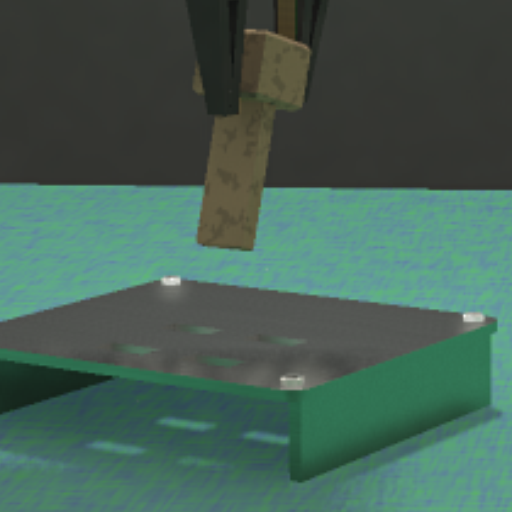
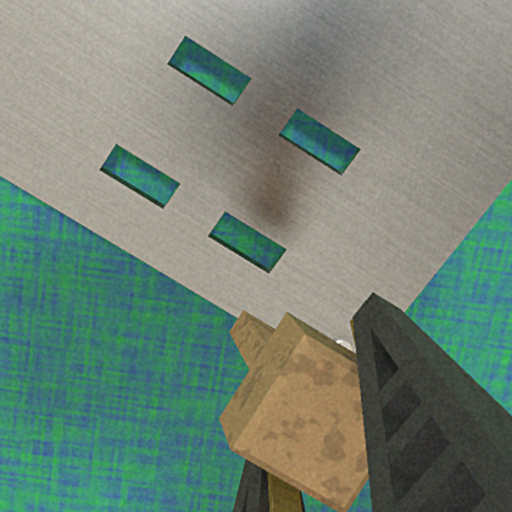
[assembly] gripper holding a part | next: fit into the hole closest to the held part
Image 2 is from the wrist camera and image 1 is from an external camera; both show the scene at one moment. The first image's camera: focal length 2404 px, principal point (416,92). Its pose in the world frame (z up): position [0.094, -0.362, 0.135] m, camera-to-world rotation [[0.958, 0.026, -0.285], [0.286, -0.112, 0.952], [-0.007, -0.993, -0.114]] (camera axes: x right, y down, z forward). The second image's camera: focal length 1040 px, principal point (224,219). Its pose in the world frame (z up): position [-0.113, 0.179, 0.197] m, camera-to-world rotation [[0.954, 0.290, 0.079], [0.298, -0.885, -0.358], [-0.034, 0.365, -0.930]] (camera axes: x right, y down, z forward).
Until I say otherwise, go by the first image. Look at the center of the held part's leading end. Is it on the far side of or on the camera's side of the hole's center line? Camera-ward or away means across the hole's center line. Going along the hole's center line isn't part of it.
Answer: Camera's side

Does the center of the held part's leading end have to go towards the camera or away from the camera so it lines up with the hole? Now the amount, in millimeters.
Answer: 6.6 mm away

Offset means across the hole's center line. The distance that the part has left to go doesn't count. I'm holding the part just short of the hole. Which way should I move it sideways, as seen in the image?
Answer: Left.

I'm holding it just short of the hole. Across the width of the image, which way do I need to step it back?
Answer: To the left.

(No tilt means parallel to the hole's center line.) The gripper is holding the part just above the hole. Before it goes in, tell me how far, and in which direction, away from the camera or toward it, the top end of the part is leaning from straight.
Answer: 13 degrees, away from the camera
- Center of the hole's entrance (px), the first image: (211,360)
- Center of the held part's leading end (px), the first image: (224,248)
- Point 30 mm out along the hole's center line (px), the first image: (209,221)
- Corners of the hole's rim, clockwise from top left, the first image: (177,359), (194,354), (245,361), (228,367)
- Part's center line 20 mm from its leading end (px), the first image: (238,154)
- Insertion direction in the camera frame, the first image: [0.01, 0.99, 0.11]
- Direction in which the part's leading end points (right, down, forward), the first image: [-0.14, 0.98, -0.13]
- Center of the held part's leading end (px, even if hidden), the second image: (266,338)
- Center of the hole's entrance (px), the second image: (247,242)
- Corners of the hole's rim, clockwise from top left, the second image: (225,211), (287,249), (269,274), (207,236)
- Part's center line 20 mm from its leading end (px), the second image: (288,371)
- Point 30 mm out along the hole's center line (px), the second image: (244,316)
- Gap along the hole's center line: 25.4 mm
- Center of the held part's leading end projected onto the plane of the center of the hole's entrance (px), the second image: (266,274)
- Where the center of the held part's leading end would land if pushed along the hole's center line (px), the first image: (226,367)

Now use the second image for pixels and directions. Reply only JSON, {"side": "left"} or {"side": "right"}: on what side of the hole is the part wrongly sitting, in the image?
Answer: {"side": "right"}
